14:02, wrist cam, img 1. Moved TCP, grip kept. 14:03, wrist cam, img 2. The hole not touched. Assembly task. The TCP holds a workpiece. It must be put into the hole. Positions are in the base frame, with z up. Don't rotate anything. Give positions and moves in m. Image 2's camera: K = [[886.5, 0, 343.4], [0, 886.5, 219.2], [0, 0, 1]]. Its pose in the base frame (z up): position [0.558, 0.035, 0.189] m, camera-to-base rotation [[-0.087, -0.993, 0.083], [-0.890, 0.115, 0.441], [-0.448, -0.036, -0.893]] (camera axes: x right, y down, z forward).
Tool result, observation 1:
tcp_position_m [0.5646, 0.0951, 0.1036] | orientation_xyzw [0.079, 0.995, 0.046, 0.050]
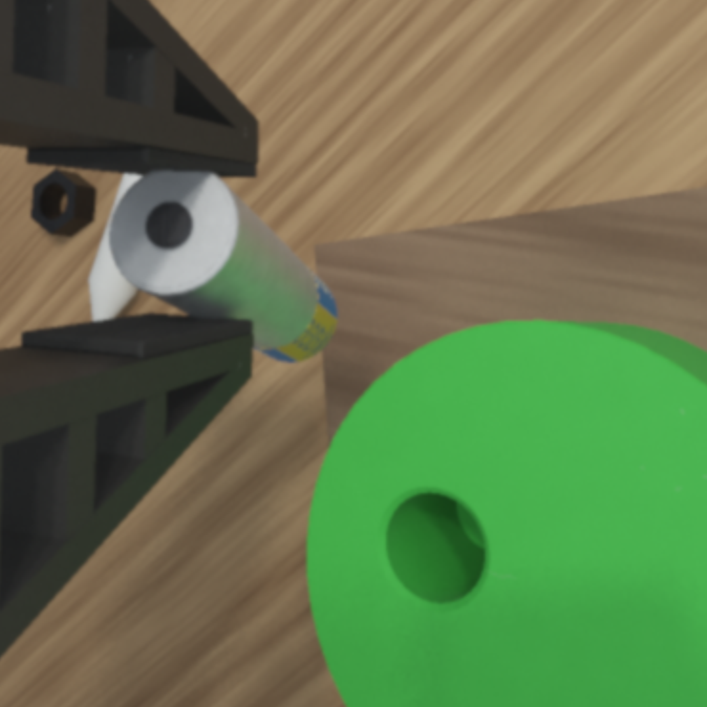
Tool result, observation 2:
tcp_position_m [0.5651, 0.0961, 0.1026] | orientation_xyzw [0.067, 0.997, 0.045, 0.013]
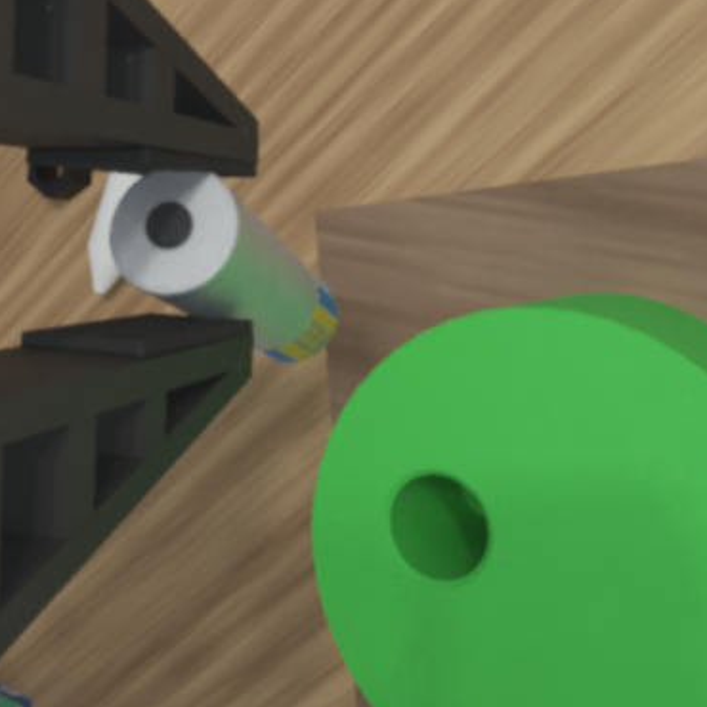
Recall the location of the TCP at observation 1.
[0.5646, 0.0951, 0.1036]
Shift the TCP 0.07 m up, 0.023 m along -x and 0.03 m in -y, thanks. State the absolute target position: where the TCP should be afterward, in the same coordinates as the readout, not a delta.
[0.5421, 0.0661, 0.1726]
